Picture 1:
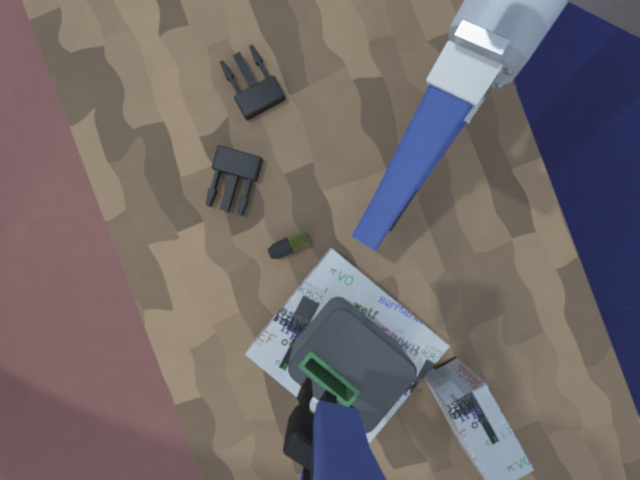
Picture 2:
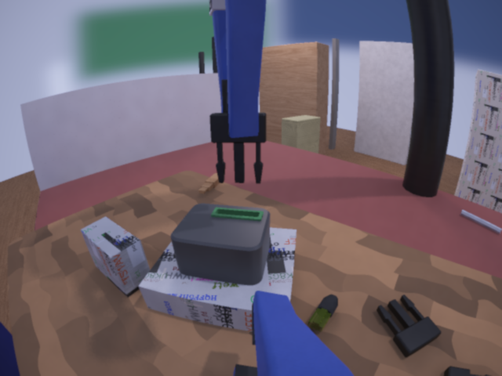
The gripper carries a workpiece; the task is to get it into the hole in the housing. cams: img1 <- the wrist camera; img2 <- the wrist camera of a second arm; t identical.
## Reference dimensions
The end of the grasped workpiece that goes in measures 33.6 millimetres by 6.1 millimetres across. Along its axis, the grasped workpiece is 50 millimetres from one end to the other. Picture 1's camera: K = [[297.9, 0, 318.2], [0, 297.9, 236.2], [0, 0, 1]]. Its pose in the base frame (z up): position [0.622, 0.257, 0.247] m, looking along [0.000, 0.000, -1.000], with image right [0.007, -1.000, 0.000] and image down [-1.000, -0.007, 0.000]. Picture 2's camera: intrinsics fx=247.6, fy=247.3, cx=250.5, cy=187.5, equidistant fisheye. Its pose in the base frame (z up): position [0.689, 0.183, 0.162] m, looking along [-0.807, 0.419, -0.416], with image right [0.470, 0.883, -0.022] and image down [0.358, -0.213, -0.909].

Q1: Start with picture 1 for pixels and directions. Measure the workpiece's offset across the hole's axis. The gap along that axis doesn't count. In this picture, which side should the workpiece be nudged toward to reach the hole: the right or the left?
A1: It should be nudged toward the right.
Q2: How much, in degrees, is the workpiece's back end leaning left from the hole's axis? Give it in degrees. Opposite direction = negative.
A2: 0
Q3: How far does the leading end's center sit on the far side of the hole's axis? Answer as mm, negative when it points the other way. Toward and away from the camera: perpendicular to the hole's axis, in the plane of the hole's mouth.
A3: -4.4
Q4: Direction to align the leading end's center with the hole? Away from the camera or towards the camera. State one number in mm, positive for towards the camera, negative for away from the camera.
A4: -4.4
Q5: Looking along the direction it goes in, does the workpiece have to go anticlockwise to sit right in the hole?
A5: No
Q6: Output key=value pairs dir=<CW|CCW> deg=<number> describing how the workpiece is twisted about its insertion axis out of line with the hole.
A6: dir=CCW deg=7
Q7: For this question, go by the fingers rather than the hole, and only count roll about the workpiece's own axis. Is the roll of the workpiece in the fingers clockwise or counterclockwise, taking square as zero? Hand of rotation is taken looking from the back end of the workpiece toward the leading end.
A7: Clockwise
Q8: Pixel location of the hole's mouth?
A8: (329, 379)
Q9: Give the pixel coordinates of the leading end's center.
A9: (328, 397)
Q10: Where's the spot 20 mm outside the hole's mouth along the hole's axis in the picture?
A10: (330, 397)
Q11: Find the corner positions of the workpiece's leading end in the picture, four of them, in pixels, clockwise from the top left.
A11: (306, 376), (355, 407), (349, 417), (300, 386)
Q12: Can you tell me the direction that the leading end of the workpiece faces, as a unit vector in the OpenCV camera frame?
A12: [0.01, 0.01, 1.00]
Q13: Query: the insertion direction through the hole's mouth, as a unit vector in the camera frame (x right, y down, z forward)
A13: [0.00, 0.00, 1.00]
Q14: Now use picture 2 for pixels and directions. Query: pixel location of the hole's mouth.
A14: (237, 212)
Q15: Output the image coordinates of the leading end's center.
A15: (239, 181)
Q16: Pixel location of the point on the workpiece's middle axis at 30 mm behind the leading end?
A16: (238, 141)
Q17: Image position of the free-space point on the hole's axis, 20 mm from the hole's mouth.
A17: (235, 189)
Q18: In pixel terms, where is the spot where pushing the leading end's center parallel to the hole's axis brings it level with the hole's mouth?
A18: (241, 214)
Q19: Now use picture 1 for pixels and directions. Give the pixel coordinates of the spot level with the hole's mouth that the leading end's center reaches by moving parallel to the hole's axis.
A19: (326, 372)
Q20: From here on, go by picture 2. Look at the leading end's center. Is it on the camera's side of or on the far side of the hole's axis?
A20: Camera's side
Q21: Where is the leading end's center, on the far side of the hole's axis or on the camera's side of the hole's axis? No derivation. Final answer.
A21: Camera's side
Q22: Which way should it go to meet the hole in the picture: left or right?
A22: Left
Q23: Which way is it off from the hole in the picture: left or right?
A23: Right
